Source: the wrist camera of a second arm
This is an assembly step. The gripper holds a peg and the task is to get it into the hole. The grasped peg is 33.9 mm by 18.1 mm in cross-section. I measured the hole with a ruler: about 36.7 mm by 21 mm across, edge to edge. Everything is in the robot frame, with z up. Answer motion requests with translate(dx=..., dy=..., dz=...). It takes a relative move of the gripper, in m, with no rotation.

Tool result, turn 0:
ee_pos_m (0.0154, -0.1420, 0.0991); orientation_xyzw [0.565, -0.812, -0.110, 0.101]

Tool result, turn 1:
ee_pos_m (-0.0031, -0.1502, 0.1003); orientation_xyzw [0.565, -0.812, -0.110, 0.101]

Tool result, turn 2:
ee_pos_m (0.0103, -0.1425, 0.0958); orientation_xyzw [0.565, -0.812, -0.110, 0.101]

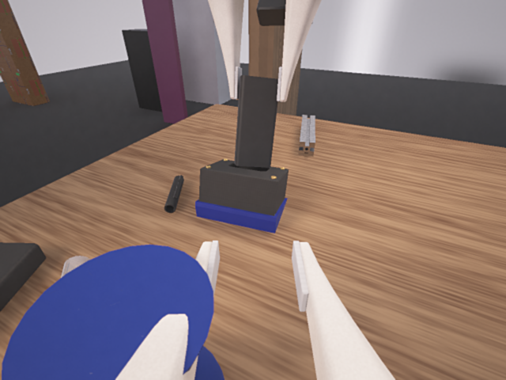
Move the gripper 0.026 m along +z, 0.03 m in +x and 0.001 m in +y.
translate(dx=0.0300, dy=0.0010, dz=0.0260)
